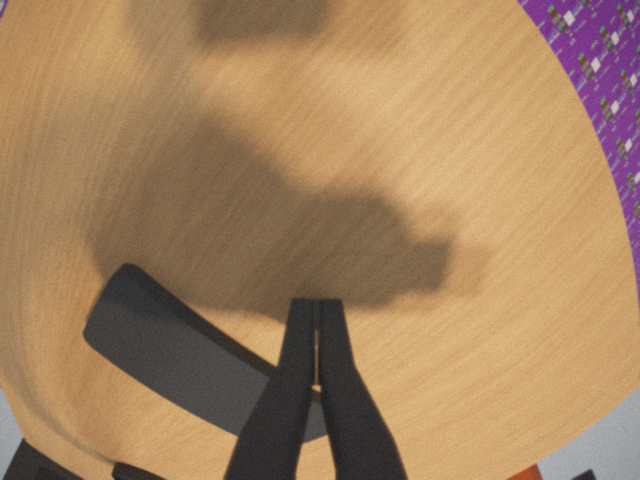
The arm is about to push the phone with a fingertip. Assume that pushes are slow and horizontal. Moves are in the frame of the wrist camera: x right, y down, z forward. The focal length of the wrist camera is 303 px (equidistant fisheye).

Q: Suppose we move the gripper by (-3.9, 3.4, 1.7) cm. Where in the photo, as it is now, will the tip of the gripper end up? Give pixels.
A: (233, 377)

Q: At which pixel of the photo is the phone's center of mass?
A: (214, 386)

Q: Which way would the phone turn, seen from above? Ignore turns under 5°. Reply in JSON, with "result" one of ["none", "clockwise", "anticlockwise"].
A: {"result": "none"}
